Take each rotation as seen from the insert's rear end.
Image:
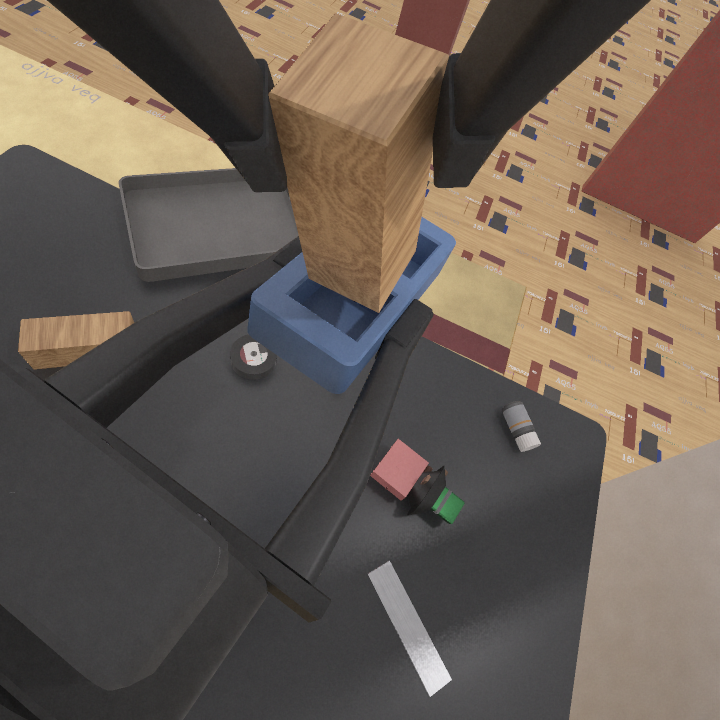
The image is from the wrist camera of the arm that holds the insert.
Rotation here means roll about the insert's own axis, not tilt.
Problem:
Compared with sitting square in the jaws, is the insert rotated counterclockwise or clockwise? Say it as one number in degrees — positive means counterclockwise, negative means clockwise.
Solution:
-30
